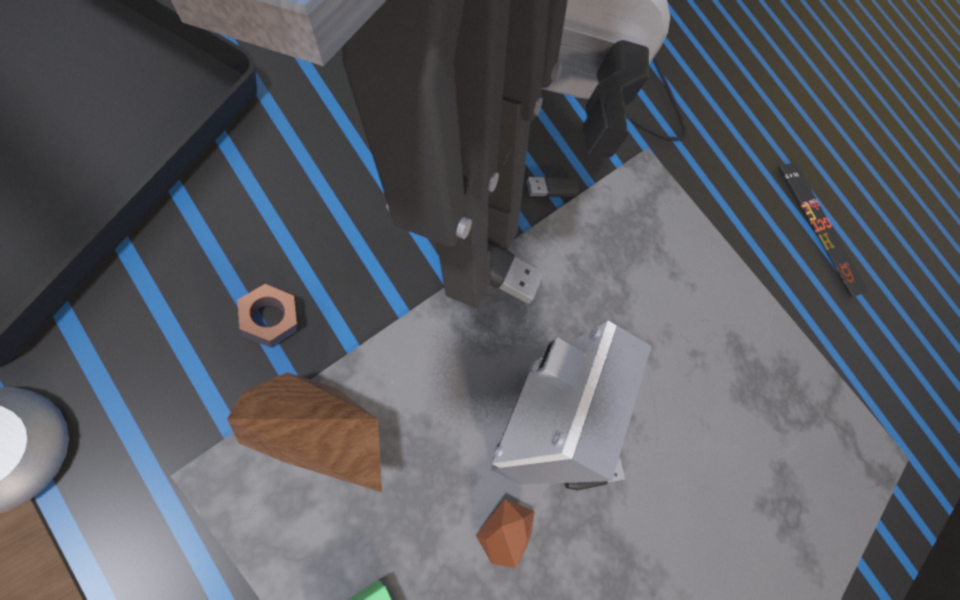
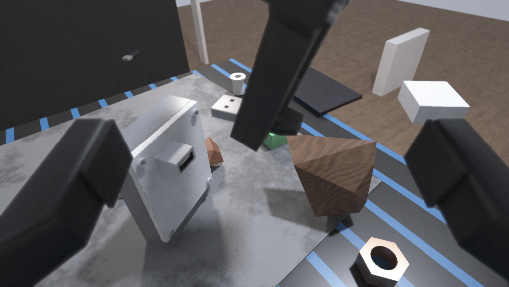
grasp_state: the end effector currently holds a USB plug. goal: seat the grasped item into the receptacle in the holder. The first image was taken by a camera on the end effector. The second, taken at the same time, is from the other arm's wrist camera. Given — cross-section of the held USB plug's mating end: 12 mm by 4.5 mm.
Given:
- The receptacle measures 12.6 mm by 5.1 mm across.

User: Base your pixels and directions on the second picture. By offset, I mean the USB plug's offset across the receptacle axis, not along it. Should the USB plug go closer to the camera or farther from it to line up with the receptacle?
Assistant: Farther
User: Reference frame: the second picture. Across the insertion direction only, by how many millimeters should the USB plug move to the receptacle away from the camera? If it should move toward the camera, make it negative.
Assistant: +31.3 mm
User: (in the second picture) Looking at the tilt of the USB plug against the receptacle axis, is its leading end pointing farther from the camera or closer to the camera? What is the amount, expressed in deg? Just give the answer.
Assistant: Closer, 2 deg
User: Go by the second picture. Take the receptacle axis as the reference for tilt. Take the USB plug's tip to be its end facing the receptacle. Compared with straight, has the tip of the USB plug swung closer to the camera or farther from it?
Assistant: closer
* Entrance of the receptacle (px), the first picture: (545, 355)
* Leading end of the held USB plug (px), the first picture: (536, 287)
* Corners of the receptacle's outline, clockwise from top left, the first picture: (548, 344), (553, 341), (543, 366), (538, 369)
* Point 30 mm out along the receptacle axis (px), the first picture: (486, 321)
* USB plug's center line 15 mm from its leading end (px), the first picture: (499, 267)
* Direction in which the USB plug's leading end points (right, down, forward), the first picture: [0.88, 0.46, 0.12]
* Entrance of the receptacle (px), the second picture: (186, 161)
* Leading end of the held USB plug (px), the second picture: (217, 105)
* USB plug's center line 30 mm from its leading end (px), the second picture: (283, 120)
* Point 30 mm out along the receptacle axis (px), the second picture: (233, 176)
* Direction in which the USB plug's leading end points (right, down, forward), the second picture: [-0.92, -0.25, 0.30]
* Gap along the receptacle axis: 26.8 mm
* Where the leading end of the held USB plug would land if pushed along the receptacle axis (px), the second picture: (168, 94)
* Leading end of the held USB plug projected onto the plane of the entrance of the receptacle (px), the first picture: (599, 325)
